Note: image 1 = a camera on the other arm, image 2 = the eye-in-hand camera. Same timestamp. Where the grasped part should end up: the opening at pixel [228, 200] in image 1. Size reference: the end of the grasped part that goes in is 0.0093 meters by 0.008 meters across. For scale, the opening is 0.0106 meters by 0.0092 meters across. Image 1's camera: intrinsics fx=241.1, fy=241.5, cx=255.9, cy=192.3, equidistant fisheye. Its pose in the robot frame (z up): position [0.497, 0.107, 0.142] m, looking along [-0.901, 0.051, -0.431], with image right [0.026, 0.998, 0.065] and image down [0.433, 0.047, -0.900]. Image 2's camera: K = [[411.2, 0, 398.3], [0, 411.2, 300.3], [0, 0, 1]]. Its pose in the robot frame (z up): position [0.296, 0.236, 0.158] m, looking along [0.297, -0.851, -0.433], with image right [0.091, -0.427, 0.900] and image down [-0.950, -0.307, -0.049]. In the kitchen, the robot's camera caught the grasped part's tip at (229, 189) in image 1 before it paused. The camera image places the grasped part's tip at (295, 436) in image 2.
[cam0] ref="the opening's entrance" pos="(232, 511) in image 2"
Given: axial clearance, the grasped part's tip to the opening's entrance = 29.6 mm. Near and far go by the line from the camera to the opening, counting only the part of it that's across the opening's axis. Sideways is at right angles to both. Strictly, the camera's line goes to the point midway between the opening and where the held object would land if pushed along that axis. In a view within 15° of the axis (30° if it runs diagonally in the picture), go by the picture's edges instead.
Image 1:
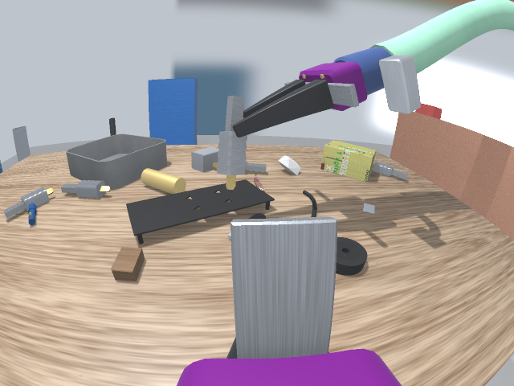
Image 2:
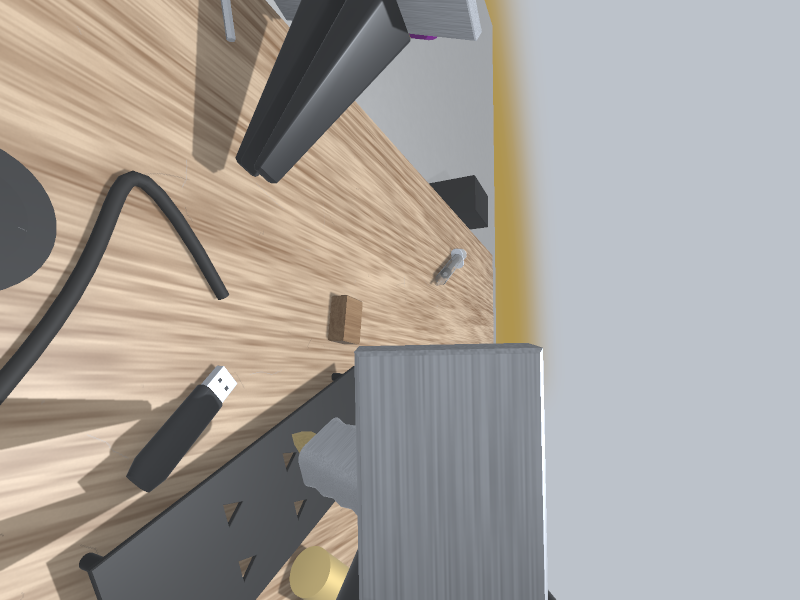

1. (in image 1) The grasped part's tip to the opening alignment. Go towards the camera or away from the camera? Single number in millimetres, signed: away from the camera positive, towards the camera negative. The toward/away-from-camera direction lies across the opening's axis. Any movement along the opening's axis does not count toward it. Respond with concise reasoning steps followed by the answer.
Image 1: tip at (229, 189), opening at (228, 200)
Image 2: tip at (295, 436), opening at (232, 511)
Let g be the gap along the axis, d the offset away from image 1's camera, and s the offset to the right in image 1
s ≈ 0.9 mm
In image 1 it looks 11.0 mm out along the axis: 0.89 g + 0.47 d = 11.0
In image 2 it looks -30.6 mm across the axis (down is positive): 0.95 d + 0.32 s = -30.6
Solving: g = 29.5 mm, d = -32.5 mm
=> +32.5

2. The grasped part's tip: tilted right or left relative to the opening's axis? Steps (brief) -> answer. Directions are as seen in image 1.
Tip at (229, 189)
50 mm back along its center line: (233, 136)
If it were straight, that would be at (231, 137)
The difference has a component of 1.8 px right
At about 1.1 px/mm, that's 1.8 / 1.1 = 1.6 mm
Its rear end leans asin(1.6 / 50) = 2° that way, so its tip points left
=> left

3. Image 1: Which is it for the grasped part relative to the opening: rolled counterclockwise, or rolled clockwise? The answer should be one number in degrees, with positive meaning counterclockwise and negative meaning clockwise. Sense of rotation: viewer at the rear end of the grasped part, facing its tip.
+12

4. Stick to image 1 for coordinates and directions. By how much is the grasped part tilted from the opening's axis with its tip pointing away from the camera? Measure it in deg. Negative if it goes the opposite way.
-15
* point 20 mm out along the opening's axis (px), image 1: (229, 184)
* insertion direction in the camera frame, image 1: [-0.06, 0.90, 0.43]
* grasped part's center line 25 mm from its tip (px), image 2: (342, 461)
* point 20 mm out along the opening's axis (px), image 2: (268, 519)
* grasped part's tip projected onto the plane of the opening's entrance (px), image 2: (242, 430)
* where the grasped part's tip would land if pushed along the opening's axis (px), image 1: (229, 215)
